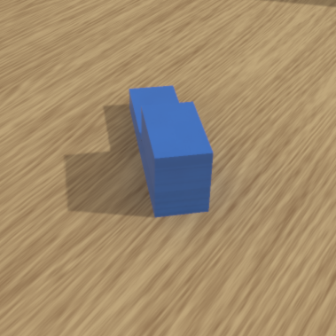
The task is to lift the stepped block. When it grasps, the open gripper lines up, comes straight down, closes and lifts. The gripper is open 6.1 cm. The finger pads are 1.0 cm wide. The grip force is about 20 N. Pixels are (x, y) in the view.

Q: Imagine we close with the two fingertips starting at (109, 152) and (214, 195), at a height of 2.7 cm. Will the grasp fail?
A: Yes.
